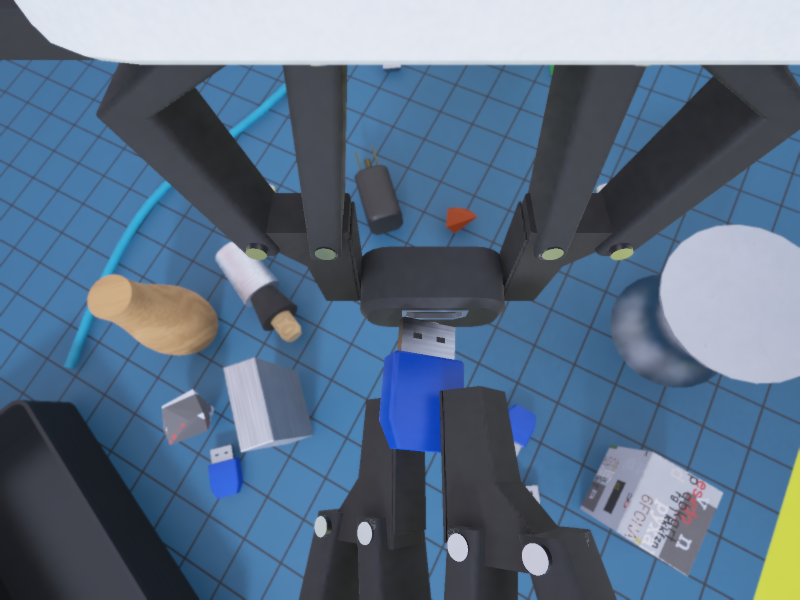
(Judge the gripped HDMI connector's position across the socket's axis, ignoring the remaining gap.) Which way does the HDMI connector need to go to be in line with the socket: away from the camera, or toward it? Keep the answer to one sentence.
It needs to go away from the camera.

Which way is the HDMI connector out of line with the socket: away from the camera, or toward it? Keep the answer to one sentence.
It is out of line toward the camera.

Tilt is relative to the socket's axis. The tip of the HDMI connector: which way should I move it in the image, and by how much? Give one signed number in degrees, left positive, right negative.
4°

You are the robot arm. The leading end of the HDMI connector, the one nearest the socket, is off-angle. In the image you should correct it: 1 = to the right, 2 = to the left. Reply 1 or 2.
2

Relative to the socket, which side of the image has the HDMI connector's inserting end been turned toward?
Right

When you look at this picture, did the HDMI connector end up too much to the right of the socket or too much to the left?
left

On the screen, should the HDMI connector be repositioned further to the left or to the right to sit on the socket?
It should be repositioned further to the right.

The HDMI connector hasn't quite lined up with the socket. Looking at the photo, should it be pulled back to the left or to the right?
It should be pulled back to the right.

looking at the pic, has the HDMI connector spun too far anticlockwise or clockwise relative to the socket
clockwise

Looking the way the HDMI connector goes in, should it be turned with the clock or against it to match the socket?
Against it

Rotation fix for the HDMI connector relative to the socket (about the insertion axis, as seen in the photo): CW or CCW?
CCW
